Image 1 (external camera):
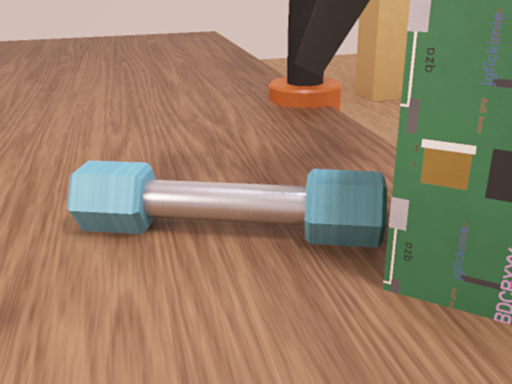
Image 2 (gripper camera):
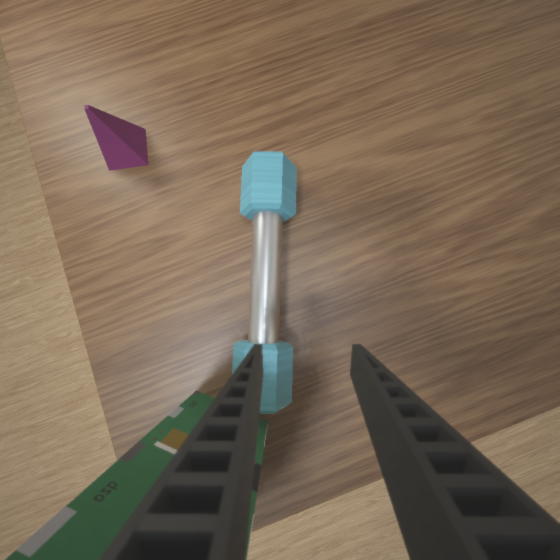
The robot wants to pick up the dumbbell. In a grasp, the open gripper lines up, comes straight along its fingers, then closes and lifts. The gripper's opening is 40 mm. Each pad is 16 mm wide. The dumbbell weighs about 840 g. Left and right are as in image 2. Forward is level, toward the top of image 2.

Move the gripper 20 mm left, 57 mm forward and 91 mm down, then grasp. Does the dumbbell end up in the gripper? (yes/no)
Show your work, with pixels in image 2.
Open fingertips: [248, 269] and [296, 268]
Their height above the table: 10 mm
Way in: clear.
The fingers overlap it by 27 mm from their tips.
Width at the pads: 23 mm
Once gripped, the pads press on it head-on.
Weight: about 840 g
Center of mass: [265, 277]
The pads can hold that.
Answer: yes

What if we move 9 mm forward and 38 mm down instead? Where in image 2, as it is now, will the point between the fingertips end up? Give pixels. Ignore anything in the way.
[301, 333]
